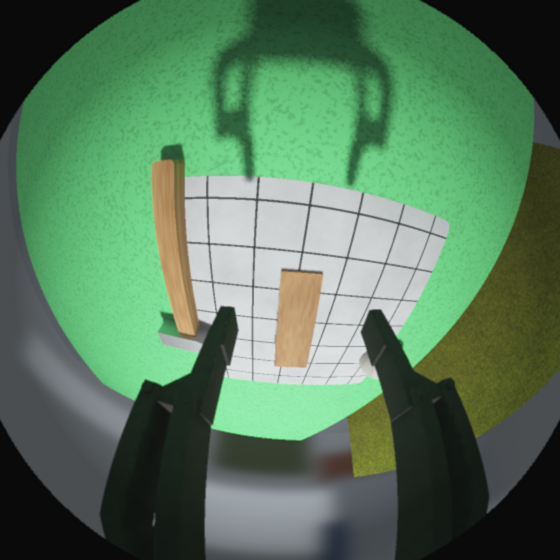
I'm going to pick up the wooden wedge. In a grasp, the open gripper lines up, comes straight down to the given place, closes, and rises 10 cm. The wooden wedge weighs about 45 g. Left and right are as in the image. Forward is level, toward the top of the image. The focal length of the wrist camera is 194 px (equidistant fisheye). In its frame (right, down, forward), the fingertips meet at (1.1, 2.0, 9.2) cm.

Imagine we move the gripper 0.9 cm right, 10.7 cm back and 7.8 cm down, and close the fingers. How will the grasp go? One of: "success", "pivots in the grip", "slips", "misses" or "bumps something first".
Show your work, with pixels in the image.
Open fingertips: (271, 338) and (326, 339)
Their height above the table: 1.0 cm
Way in: clear.
The fingers overlap it by 1.4 cm from their tips.
Width at the pads: 3.8 cm
Once gripped, the pads press on it head-on.
Weight: about 45 g
Center of mass: (294, 333), 1.1 cm horizontally from the middle of where it's gripped
The pads can hold that.
Answer: success
